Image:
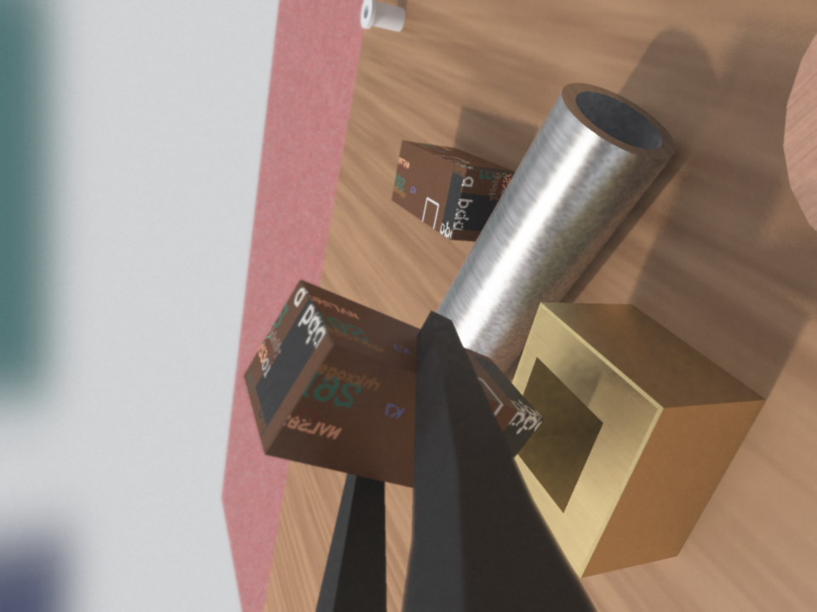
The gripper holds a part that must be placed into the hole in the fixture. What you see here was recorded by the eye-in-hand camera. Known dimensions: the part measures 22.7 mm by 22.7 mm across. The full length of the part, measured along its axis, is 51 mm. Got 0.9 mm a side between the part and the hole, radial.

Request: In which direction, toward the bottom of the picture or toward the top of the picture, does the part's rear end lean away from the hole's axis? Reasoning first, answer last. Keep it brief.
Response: Leading end at (486, 427)
50 mm back along its center line: (285, 362)
If it were straight, that would be at (254, 446)
The difference has a component of 77.8 px toward the top of the picture
At about 5.65 px/mm, that's 77.8 / 5.65 = 13.8 mm
Its rear end leans asin(13.8 / 50) = 16° that way, so its leading end points toward the bottom of the picture
Answer: Up

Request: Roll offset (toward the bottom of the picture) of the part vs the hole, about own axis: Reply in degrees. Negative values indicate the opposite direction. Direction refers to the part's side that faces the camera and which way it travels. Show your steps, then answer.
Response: Across its leading end, its midline runs from (457, 466) to (515, 386)
Matched to the hole, that would run from (457, 466) to (515, 386)
So it's rolled about 0°
Answer: 0

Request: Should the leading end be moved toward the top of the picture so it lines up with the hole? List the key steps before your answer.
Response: Leading end at (486, 427), hole at (549, 432)
Gap along the axis ≈ 14.6 mm
Pushed straight in, it lands at (540, 422)
Its miss has a component of 10.4 px toward the top of the picture
Scale that way ≈ 4.52 px/mm
Offset = 10.4 / 4.52 = 2.3 mm
Answer: No

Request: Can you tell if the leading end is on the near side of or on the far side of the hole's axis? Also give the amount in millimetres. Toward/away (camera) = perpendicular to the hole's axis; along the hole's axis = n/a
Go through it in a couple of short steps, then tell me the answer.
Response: Leading end at (486, 427), hole at (549, 432)
Gap along the axis ≈ 14.6 mm
Pushed straight in, it lands at (540, 422)
Its miss has a component of 8.0 px to the far side
Scale that way ≈ 2.75 px/mm
Offset = 8.0 / 2.75 = 2.9 mm
Answer: 2.9 mm to the far side

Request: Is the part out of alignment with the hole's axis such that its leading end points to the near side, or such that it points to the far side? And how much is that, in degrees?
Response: 14° to the far side

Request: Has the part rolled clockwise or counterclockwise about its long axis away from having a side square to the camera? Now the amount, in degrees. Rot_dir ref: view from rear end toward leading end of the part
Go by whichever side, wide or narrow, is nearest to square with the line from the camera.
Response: 27° clockwise

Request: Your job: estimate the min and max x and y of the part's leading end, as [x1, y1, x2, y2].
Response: [437, 358, 544, 503]

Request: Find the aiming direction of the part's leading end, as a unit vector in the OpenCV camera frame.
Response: [0.77, 0.34, 0.55]

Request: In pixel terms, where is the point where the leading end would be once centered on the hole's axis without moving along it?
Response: (494, 437)
